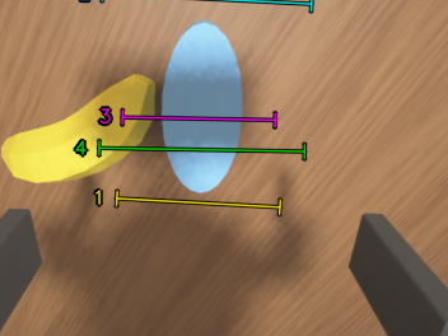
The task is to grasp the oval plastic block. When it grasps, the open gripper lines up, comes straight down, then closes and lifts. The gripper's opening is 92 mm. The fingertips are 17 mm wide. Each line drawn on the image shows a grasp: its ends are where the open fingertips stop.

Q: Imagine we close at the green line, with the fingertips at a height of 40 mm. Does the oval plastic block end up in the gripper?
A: No
